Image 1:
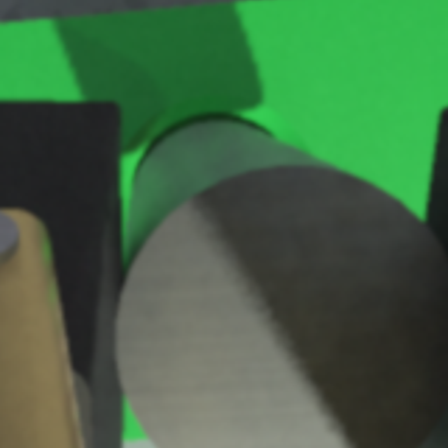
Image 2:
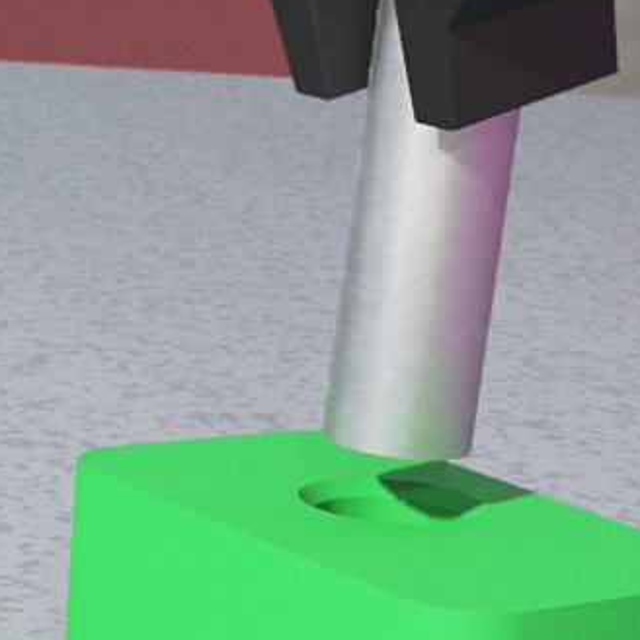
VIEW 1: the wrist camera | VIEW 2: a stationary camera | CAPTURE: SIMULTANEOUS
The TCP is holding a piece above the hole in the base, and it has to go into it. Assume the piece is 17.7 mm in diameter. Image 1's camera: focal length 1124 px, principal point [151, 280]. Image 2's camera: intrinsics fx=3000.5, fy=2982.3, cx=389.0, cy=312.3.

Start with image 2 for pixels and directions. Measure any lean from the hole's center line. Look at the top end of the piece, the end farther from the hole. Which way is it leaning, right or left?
Right
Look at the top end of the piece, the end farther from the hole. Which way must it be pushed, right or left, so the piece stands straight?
Left
